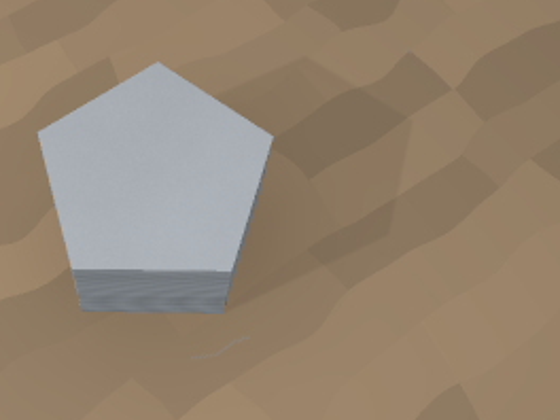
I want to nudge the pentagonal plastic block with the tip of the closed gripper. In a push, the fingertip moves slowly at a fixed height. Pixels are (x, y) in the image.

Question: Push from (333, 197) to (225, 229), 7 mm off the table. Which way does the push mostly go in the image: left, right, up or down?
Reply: left

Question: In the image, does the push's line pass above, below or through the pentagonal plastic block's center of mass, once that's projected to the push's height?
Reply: Below it

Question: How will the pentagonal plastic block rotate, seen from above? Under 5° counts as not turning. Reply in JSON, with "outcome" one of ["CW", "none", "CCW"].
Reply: {"outcome": "CW"}
